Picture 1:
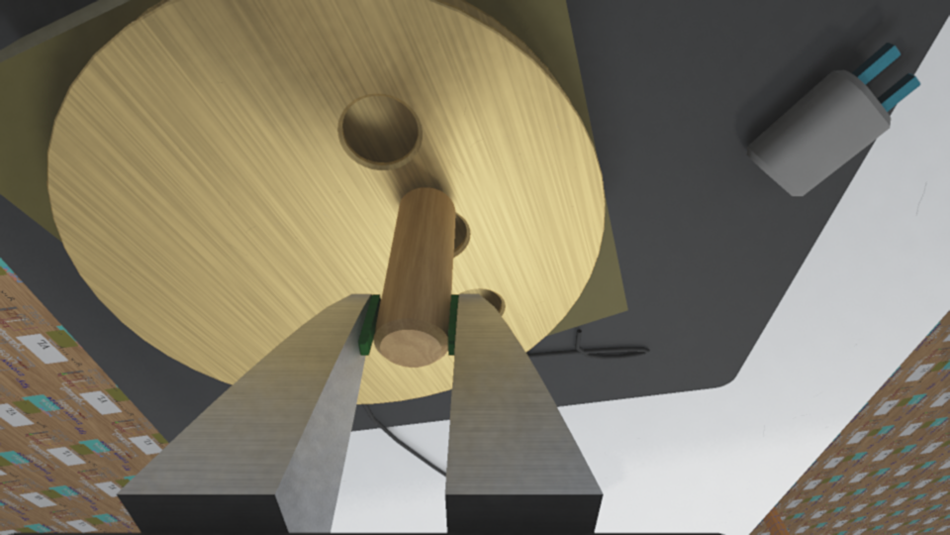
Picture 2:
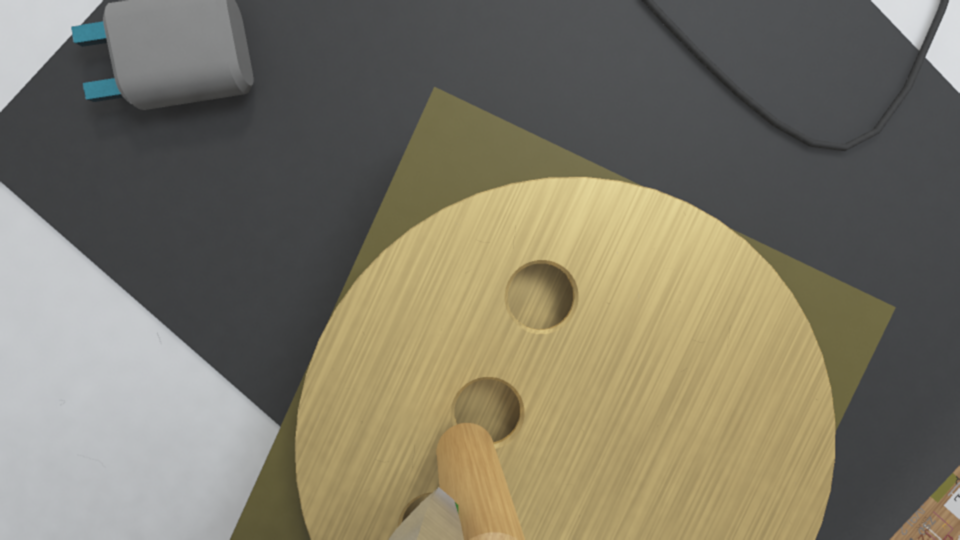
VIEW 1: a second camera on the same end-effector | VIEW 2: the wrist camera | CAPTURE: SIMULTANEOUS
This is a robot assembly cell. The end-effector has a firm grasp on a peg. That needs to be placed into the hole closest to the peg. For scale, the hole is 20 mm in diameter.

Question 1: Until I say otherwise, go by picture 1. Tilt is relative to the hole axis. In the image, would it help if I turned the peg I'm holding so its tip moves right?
No
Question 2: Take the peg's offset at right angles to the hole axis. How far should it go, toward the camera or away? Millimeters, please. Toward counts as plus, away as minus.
-11.8 mm
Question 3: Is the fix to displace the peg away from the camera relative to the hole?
Yes
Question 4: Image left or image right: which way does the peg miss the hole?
Image left
